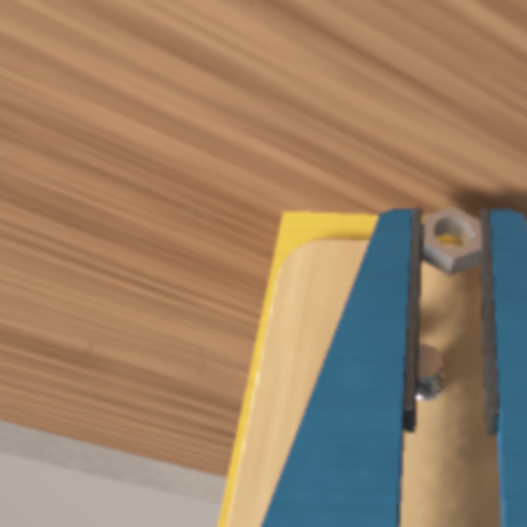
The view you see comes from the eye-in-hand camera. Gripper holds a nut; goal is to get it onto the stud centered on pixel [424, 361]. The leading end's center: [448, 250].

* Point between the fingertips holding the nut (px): [451, 220]
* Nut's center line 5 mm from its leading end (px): [453, 232]
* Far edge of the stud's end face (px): [423, 343]
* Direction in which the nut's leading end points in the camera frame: [-0.09, 0.72, 0.68]
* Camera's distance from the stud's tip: 12.7 cm
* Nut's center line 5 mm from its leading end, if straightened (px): [448, 235]
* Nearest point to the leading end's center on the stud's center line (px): [423, 354]
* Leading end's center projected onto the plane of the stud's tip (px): [448, 258]
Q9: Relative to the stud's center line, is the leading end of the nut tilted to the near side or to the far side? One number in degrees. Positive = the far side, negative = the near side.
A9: -8
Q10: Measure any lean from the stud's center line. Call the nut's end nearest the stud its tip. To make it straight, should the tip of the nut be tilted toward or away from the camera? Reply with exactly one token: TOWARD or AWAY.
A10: AWAY
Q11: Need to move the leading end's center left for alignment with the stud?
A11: Yes
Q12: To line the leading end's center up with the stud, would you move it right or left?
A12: Left
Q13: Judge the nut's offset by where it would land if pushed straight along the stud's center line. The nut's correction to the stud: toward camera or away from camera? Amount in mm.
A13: Toward camera, 18.0 mm.
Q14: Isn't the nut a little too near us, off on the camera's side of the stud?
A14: No
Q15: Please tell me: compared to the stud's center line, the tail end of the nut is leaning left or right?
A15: Right
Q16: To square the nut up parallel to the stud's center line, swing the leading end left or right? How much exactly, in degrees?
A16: 10° right
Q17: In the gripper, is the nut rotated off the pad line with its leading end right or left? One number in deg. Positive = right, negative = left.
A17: -9
